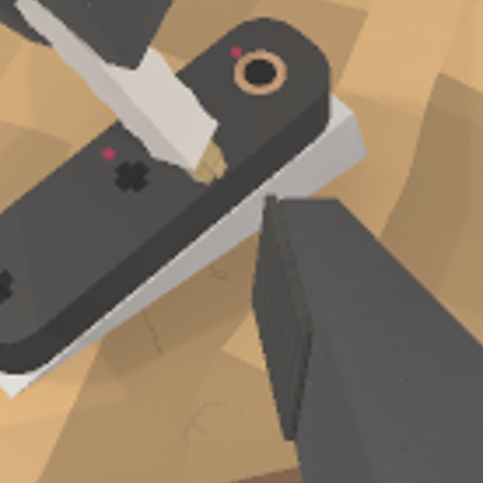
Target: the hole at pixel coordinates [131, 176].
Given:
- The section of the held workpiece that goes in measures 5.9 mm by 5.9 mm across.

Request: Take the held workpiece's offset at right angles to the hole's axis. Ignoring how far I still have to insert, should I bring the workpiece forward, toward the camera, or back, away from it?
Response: I should bring it back.
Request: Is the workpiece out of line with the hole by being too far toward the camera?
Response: Yes
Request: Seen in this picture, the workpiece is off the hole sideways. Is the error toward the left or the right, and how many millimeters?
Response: Toward the right, 13.4 mm
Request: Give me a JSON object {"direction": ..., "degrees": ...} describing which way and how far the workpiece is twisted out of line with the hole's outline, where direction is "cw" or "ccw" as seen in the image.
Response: {"direction": "ccw", "degrees": 19}
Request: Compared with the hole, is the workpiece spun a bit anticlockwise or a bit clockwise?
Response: anticlockwise
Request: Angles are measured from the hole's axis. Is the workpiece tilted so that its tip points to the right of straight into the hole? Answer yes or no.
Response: yes
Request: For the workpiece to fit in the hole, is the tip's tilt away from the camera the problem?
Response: No
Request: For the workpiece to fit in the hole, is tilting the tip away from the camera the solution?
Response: Yes
